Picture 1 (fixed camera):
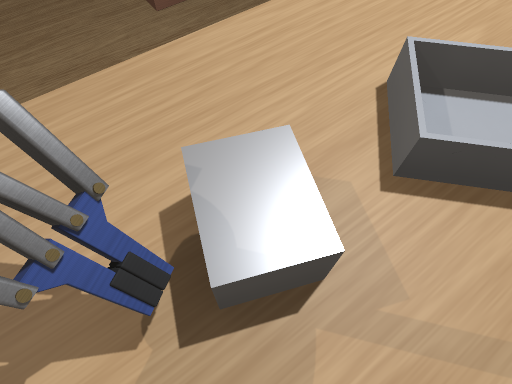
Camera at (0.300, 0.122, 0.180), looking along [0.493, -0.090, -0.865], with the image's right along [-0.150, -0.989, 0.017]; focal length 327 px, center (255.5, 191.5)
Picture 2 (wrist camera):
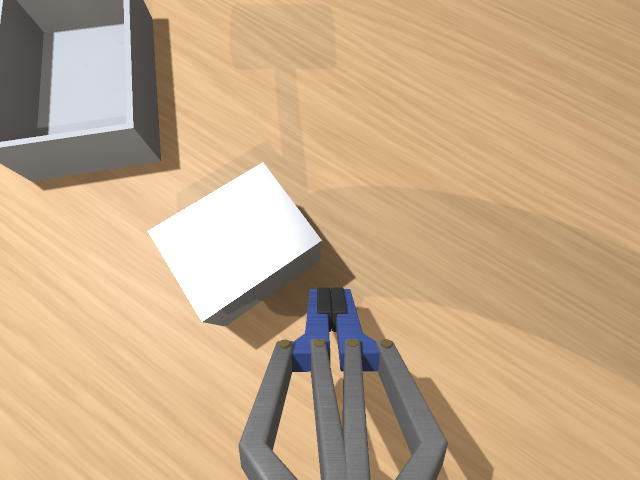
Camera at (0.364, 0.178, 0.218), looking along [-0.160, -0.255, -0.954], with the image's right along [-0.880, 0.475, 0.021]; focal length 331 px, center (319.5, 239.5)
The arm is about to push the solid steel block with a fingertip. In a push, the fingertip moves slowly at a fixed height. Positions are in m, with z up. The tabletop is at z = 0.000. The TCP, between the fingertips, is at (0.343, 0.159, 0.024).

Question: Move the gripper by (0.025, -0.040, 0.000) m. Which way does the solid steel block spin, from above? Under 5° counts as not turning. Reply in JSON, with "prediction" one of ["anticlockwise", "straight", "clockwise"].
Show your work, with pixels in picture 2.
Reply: The push goes from (330, 296) to (262, 257).
In picture 2, it goes mostly left.
The center of mass is at (243, 247).
The push's line passes through the center of mass.
Pushing left, through the center of mass, slides it with almost no turn.
Answer: {"prediction": "straight"}

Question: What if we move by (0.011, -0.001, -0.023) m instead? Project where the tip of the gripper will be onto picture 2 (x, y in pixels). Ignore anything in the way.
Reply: (312, 308)

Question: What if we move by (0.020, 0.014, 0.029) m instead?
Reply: (309, 333)
